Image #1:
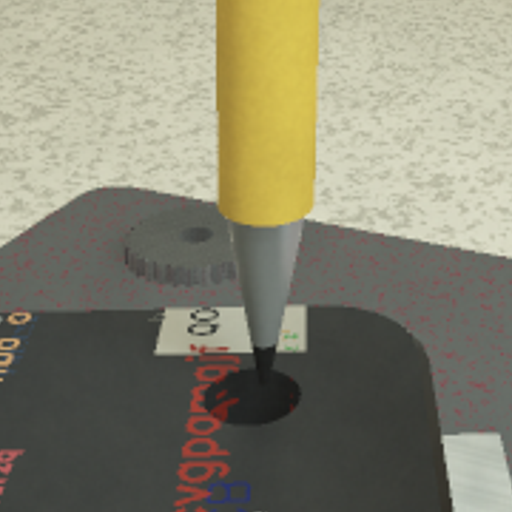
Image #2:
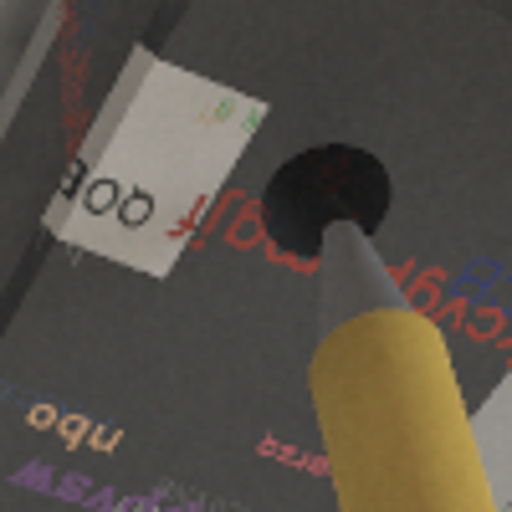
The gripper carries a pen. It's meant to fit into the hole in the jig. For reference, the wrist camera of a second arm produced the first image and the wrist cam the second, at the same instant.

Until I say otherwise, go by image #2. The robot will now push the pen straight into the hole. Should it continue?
Not yet. Swing the pen's rear end 2.4 degrees left, pivoting on its leading end. Move the pen 1 mm away from the camera. Then slide it straight in.
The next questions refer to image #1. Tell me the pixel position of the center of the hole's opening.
(252, 396)
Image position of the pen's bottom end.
(264, 383)
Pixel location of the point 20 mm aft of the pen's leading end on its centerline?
(265, 224)
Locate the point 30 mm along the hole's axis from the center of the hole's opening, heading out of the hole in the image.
(250, 146)
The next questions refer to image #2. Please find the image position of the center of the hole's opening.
(325, 202)
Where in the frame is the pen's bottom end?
(329, 195)
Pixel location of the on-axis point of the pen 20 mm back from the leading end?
(370, 344)
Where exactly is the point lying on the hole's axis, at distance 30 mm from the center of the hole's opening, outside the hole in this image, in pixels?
(371, 432)
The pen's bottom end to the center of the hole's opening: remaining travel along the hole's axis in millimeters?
1 mm
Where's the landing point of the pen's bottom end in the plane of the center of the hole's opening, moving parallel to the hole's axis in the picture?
(327, 187)
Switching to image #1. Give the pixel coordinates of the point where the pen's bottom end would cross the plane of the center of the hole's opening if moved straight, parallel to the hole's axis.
(264, 392)
